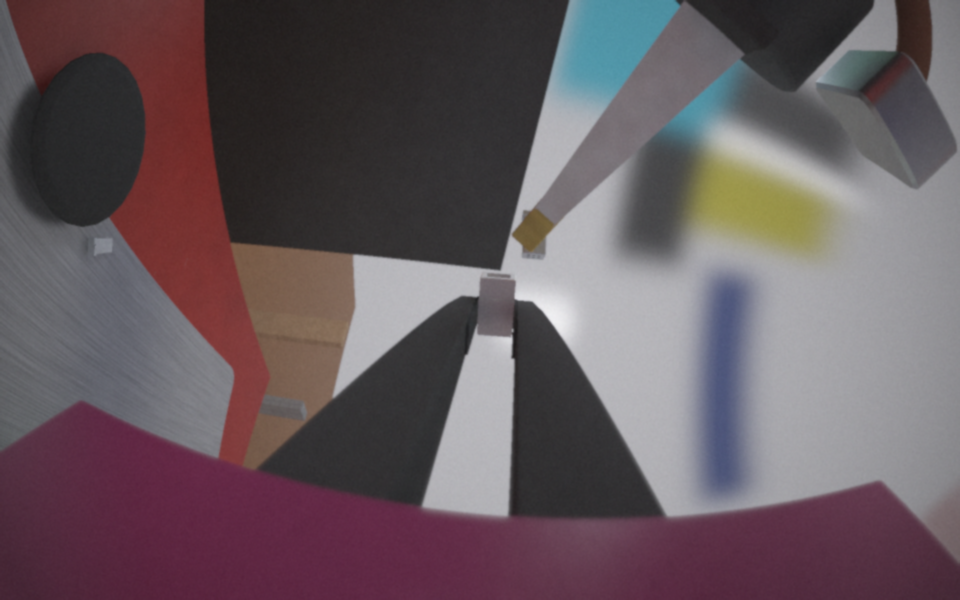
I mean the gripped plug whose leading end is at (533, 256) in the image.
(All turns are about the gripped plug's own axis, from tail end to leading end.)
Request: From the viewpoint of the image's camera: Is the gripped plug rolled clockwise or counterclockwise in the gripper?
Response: clockwise
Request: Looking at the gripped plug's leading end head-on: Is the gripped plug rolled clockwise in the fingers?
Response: yes
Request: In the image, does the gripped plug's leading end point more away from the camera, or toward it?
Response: toward
